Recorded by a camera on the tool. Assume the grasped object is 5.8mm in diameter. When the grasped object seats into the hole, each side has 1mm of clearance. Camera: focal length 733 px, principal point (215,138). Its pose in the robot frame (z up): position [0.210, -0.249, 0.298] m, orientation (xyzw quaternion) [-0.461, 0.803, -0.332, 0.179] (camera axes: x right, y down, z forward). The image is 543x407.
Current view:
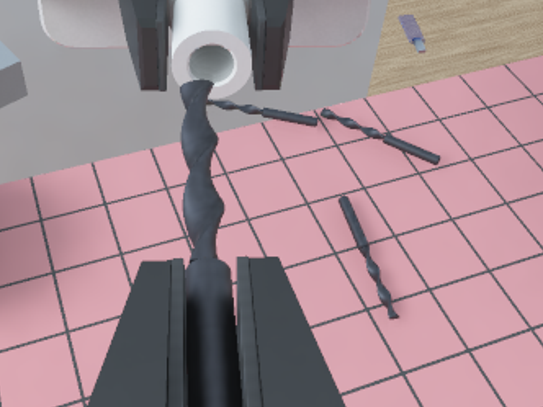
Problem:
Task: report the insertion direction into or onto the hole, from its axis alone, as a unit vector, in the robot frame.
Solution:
[0.86, -0.48, -0.15]
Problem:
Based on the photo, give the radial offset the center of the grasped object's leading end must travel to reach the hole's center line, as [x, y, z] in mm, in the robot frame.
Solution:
[-1.3, -2.3, 0.2]
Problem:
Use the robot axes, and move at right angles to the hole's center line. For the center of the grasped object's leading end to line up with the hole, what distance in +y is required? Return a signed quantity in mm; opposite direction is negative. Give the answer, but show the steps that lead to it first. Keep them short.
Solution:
Move right ≈ 2.6 mm, along [-0.48, -0.88, 0.03]
Move away from the camera ≈ -0.2 mm, along [-0.14, 0.04, -0.99]
y: 2.6 × -0.88 + -0.2 × 0.04 = -2.3 mm
Final answer: -2.3
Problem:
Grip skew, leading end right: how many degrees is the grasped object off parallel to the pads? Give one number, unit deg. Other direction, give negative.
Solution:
-1
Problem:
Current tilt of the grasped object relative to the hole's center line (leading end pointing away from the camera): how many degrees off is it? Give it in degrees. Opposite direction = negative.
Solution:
-2
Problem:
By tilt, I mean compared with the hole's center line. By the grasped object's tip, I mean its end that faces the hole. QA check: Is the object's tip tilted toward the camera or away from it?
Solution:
The tip is tilted 2° toward the camera.
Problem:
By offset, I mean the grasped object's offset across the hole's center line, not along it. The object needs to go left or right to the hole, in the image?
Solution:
Right
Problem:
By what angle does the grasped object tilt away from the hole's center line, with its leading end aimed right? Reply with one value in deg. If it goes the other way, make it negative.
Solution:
-1
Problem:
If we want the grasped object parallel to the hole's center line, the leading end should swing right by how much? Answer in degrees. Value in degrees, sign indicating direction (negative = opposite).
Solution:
1
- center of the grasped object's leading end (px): (196,86)
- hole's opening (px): (211,65)
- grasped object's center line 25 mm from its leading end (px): (202,189)
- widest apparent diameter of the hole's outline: 45 px
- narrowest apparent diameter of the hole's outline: 38 px
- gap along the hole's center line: 6.0 mm
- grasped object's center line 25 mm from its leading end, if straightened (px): (198,185)
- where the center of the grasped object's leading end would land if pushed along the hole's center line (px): (196,67)
